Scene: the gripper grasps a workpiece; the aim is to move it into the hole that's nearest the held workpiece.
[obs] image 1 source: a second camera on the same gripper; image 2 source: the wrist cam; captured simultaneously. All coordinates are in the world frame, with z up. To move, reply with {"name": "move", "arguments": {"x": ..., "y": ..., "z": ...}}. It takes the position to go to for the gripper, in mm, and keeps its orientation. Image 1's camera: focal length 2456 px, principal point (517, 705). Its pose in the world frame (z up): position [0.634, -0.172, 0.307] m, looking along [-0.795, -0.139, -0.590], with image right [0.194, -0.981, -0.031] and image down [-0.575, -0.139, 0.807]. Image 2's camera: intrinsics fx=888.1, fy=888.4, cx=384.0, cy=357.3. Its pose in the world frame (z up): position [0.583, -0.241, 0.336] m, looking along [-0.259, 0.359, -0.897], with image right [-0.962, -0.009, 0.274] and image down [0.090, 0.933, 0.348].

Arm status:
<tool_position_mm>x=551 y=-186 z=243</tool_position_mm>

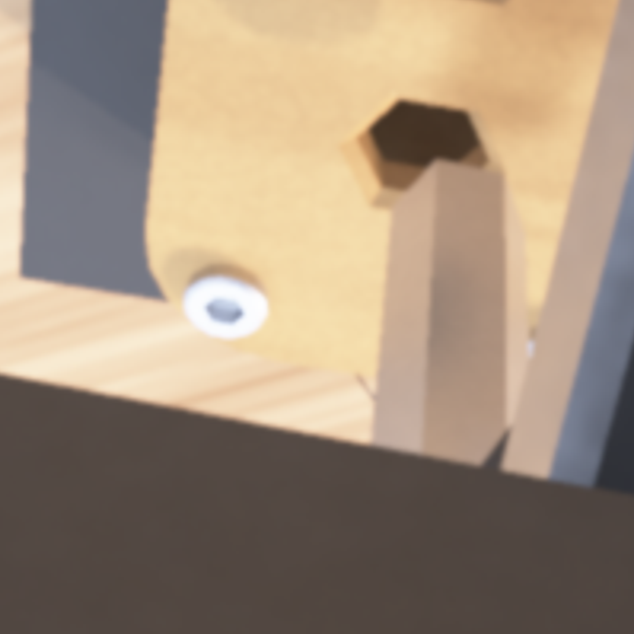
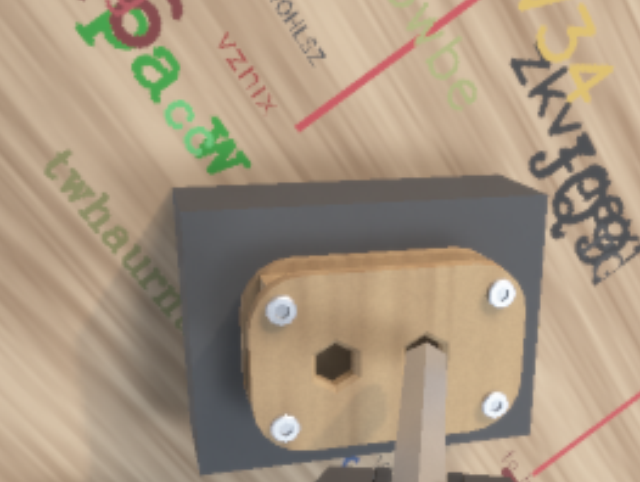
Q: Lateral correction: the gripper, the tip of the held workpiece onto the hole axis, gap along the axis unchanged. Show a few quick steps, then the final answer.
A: Now at x=551 y=-186 z=243
Move by x=-2 y=2 z=0
x: 551 - 2 = 549
y: -186 + 2 = -184
z: 243 + 0 = 243
Answer: {"name": "move", "arguments": {"x": 549, "y": -184, "z": 243}}
